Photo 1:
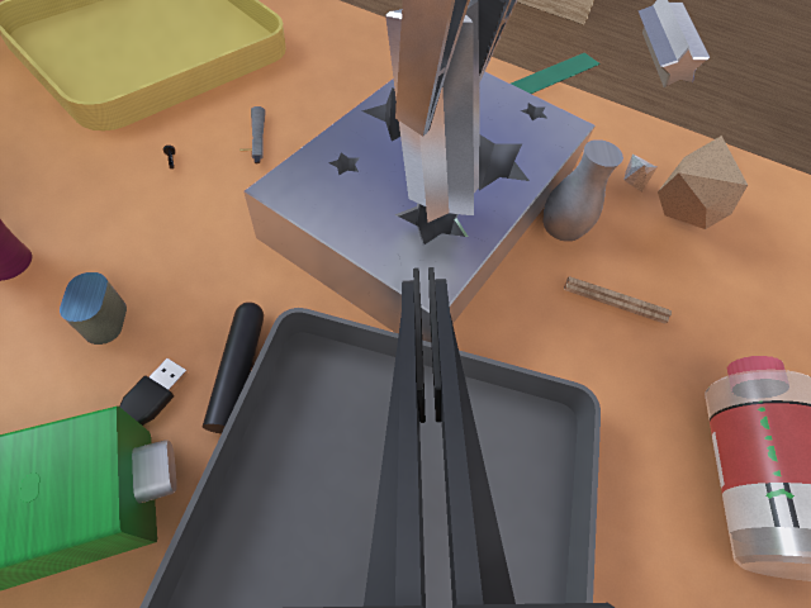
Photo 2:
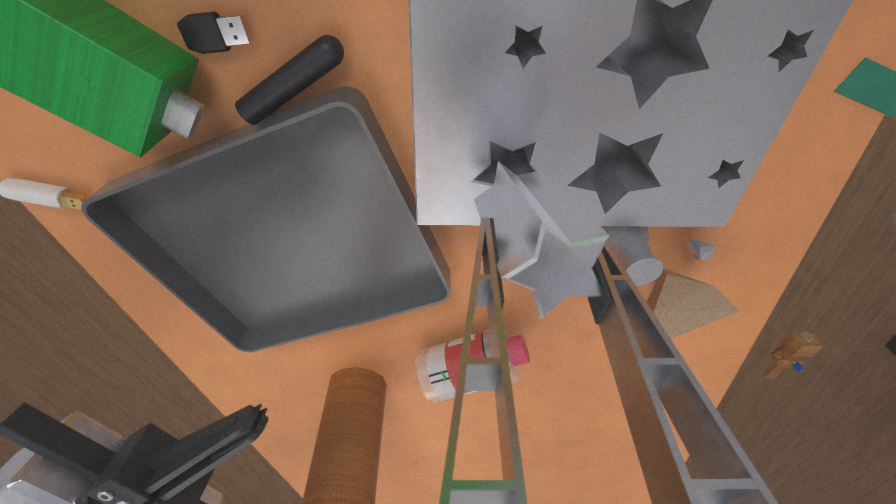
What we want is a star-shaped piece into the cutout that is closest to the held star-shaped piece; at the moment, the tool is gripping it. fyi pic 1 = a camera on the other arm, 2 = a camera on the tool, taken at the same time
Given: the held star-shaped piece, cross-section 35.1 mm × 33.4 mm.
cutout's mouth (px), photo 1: (434, 217)
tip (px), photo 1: (445, 201)
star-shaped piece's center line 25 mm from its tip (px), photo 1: (443, 156)
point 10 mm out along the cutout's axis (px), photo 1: (437, 203)
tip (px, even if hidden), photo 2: (510, 194)
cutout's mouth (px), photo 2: (509, 171)
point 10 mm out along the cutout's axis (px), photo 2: (512, 181)
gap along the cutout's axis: 15.1 mm
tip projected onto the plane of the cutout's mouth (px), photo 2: (506, 179)
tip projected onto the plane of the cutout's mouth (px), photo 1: (441, 222)

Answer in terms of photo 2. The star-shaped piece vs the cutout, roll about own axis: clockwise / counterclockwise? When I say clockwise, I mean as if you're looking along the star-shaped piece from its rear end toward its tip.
clockwise

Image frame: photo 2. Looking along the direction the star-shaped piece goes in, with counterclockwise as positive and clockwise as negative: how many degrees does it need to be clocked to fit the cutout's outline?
12.3°

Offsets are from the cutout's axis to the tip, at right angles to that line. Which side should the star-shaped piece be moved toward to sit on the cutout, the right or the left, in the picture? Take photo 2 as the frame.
right

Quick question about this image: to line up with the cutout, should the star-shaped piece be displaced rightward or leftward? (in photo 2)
It should be displaced rightward.

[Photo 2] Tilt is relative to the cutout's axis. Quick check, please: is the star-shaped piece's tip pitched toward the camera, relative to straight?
No

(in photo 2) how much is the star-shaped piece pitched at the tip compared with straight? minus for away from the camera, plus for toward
-13.9°

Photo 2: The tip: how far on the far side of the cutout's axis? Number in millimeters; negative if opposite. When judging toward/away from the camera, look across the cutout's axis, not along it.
4.0

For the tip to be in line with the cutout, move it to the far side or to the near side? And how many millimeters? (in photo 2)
4.0 mm to the near side
